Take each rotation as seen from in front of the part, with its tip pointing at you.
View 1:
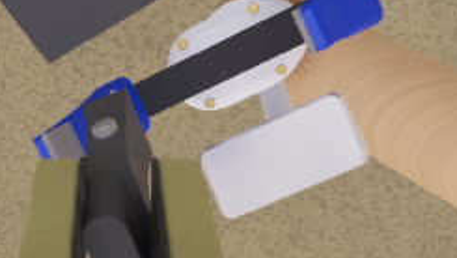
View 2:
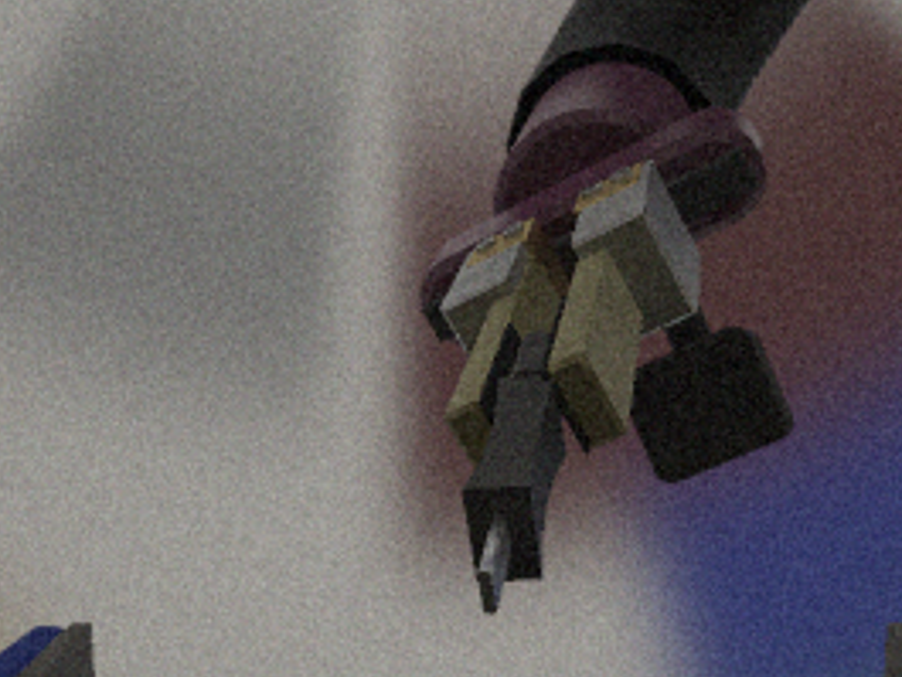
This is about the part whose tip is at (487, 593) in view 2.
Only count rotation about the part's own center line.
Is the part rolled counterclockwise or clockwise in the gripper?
clockwise
